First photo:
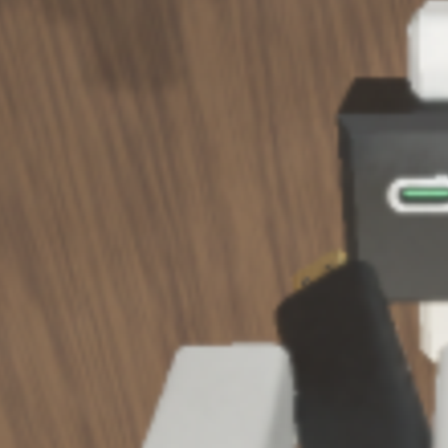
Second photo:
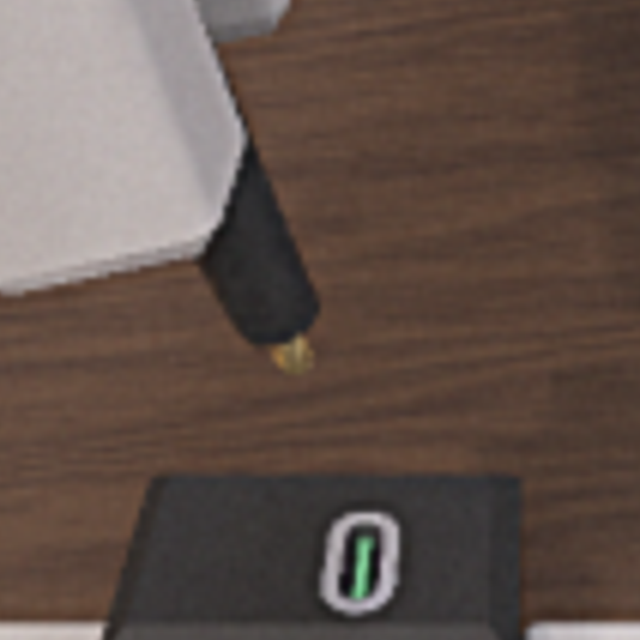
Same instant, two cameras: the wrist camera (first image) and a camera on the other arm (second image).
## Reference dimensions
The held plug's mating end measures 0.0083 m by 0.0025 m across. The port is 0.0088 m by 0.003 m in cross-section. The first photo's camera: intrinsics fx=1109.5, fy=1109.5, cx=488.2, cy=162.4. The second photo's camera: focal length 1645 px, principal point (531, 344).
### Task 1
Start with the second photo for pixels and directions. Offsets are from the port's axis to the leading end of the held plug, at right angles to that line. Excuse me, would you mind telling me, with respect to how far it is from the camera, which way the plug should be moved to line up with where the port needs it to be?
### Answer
Nearer the camera
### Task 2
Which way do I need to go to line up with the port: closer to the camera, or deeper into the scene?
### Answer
Closer to the camera.
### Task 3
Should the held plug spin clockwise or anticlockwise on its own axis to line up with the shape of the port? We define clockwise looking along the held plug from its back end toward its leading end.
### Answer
Clockwise
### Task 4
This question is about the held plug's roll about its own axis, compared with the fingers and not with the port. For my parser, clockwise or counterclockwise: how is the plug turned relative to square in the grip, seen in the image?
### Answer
counterclockwise
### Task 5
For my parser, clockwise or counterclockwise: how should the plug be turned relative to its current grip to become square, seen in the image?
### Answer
clockwise
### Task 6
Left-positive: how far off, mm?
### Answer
4.4 mm
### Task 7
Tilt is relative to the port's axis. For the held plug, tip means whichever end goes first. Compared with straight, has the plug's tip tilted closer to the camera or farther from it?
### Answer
Farther from the camera.
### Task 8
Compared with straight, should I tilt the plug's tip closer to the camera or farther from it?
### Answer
Closer to the camera.
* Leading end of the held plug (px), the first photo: (318, 267)
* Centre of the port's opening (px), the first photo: (426, 195)
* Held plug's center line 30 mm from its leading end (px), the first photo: (354, 403)
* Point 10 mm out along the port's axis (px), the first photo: (422, 220)
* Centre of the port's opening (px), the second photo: (361, 560)
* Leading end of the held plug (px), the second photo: (283, 341)
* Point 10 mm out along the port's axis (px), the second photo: (353, 456)
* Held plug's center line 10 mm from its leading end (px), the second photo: (245, 256)
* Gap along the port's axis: 0.98 cm
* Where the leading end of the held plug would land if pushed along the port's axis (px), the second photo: (293, 439)
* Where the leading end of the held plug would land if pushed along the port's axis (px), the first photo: (328, 240)
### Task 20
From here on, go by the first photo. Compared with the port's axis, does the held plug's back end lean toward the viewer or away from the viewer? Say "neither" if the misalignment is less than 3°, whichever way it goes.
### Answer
Away
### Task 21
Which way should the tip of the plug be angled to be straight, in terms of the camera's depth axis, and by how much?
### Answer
Away from the camera, 5.2°
